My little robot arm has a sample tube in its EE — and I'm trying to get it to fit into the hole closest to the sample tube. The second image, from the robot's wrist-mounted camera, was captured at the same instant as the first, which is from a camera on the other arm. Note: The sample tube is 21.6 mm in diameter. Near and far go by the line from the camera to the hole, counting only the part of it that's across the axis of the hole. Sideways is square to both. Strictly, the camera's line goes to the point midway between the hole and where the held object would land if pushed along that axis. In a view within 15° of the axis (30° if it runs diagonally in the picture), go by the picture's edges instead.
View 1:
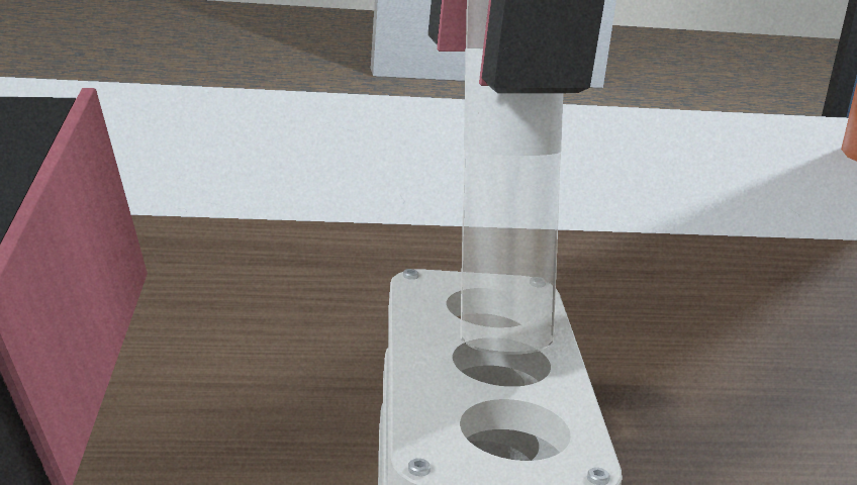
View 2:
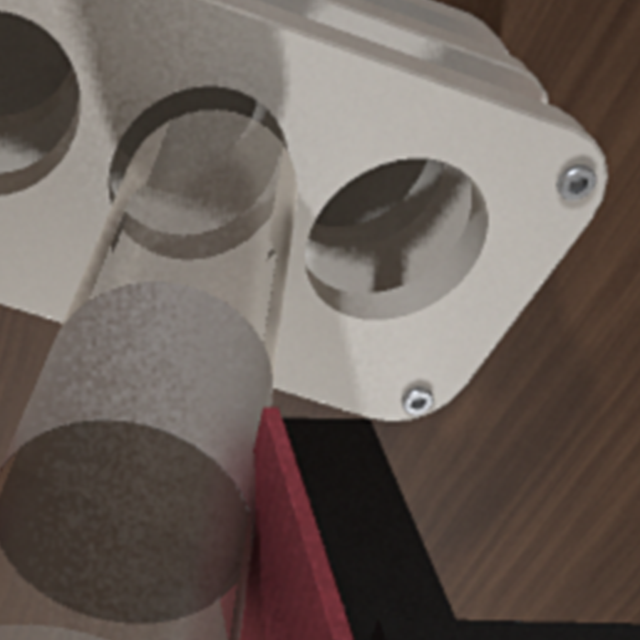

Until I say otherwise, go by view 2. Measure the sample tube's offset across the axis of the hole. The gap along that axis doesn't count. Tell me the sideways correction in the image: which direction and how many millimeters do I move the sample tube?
Left, 0.9 mm
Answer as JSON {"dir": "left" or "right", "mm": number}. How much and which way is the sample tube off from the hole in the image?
{"dir": "right", "mm": 0.9}
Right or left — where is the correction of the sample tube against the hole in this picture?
Left
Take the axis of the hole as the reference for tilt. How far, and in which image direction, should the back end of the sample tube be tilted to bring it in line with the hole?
11° to the right
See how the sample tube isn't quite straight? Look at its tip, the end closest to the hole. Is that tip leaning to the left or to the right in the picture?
Right
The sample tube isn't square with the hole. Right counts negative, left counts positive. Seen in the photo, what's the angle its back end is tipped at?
11°
